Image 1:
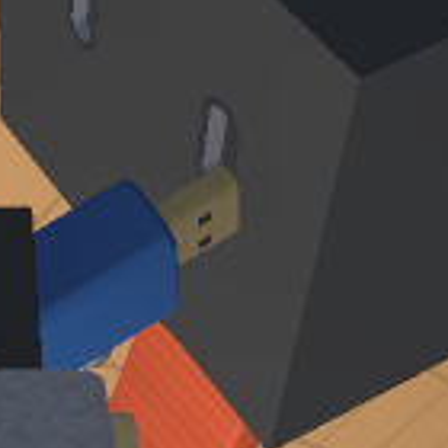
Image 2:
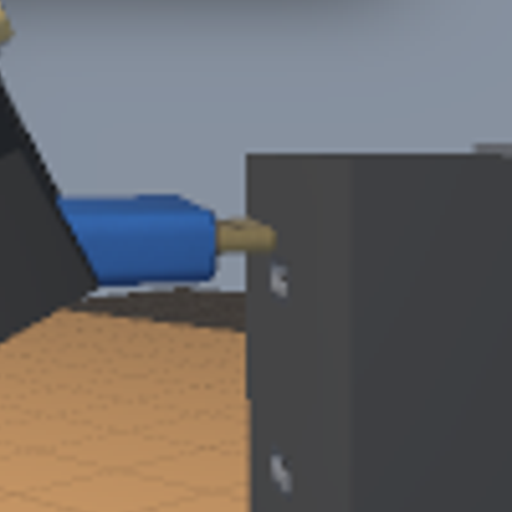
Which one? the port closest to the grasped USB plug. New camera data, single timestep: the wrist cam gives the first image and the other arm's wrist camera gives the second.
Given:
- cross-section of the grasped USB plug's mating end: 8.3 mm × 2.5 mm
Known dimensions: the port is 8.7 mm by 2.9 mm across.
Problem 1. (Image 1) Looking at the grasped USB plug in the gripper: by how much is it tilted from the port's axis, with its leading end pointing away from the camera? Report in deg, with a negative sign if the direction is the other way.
-9

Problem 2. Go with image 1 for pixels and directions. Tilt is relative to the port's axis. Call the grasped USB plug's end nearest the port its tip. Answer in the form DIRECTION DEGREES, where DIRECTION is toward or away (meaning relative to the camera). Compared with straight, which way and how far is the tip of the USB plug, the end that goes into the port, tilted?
toward 9

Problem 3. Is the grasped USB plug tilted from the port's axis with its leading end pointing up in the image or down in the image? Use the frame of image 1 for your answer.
up

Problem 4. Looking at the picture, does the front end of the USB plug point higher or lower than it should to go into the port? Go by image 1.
higher

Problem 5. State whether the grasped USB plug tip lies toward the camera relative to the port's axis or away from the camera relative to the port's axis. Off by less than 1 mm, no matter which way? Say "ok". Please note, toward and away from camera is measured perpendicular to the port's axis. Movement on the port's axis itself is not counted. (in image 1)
toward

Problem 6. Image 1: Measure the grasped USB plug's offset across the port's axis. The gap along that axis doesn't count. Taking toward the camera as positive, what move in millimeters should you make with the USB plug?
-2.5 mm
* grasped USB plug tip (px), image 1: (231, 197)
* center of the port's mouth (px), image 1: (217, 149)
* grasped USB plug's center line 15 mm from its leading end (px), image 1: (65, 297)
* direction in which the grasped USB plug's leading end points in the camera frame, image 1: [0.85, -0.51, 0.07]
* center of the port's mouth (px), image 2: (279, 280)
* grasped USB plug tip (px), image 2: (261, 235)
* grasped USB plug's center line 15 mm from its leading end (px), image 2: (118, 239)
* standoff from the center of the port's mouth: 1.8 mm
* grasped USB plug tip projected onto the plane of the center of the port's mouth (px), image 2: (279, 234)
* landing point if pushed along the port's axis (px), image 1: (251, 187)
